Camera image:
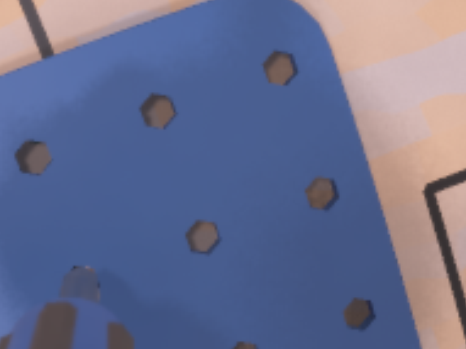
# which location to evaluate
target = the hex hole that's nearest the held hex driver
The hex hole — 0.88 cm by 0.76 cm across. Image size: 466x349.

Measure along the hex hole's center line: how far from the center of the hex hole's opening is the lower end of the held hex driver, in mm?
Can't tell exactly when looking along the axis: about 14 to 39 mm. A side view would settle it.
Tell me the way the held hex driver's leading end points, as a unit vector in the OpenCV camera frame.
[0.06, -0.31, 0.95]
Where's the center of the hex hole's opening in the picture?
(81, 283)
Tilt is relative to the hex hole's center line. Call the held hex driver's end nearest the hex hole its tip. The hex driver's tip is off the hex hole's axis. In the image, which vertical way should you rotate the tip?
Down
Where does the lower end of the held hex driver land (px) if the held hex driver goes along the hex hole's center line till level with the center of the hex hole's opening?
(75, 265)
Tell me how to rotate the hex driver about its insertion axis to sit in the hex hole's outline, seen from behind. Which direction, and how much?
Counterclockwise, 20 degrees
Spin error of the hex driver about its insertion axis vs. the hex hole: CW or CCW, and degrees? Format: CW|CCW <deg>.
CW 20
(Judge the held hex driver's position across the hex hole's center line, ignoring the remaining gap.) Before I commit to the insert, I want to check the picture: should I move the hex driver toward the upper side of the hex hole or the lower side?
Move it toward the lower side in the picture.
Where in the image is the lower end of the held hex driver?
(81, 283)
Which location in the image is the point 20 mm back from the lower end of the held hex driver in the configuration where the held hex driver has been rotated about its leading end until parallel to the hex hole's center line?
(87, 303)
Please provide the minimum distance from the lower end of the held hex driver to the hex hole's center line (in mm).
4
